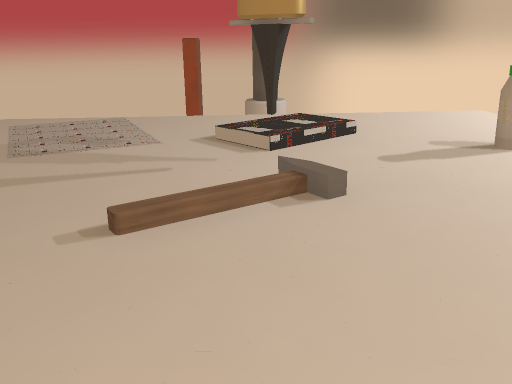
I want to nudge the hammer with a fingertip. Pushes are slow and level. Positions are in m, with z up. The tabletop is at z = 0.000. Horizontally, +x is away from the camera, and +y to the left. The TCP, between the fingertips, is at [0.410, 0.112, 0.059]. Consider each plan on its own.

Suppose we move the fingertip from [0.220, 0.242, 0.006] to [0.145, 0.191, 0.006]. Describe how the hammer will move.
It slides, and turns counterclockwise by about 25° (seen from above).

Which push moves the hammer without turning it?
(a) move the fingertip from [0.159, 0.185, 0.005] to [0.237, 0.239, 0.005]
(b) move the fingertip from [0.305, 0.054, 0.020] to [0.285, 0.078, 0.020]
(b)

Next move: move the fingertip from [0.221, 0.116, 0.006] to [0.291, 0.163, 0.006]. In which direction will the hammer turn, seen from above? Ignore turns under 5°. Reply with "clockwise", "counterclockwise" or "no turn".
clockwise

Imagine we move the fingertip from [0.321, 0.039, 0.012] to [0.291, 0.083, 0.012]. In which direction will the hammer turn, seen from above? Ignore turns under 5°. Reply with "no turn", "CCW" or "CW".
CCW

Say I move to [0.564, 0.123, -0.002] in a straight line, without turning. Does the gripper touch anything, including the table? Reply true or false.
true

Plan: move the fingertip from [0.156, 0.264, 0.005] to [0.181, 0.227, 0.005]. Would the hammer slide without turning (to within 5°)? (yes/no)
yes

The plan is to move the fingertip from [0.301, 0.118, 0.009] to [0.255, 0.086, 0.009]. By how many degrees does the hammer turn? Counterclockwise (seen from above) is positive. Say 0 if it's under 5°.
42

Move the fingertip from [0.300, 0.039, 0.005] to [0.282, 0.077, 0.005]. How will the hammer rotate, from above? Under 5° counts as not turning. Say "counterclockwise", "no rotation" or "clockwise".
no rotation

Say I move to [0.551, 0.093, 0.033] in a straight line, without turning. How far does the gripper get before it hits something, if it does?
All the way

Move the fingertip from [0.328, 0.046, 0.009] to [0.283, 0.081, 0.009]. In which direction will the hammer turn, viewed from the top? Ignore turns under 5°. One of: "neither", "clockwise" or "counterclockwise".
neither

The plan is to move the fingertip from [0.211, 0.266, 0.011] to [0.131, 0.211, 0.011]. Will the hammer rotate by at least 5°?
Yes.

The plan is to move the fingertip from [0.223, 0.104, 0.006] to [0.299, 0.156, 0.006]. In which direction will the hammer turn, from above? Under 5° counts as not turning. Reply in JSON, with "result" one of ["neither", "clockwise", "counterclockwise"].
{"result": "clockwise"}

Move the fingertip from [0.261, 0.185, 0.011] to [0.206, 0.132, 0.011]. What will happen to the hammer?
It slides, and turns counterclockwise by about 30° (seen from above).

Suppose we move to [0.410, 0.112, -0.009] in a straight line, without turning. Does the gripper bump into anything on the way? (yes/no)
yes
